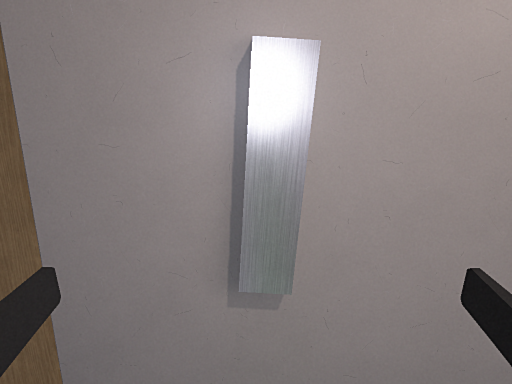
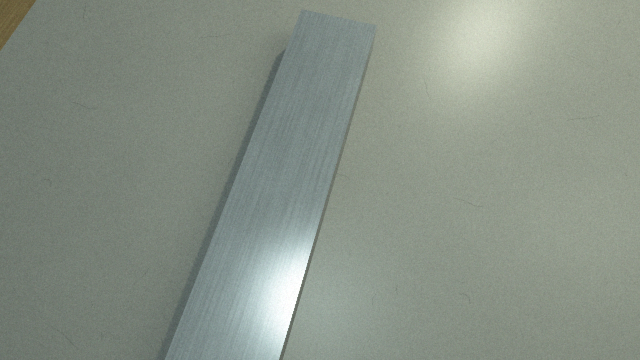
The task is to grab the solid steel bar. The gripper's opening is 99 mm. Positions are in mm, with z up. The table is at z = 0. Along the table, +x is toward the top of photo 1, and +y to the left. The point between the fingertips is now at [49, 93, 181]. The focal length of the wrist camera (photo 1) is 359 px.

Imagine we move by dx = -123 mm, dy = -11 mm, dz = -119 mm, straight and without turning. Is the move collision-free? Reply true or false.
true
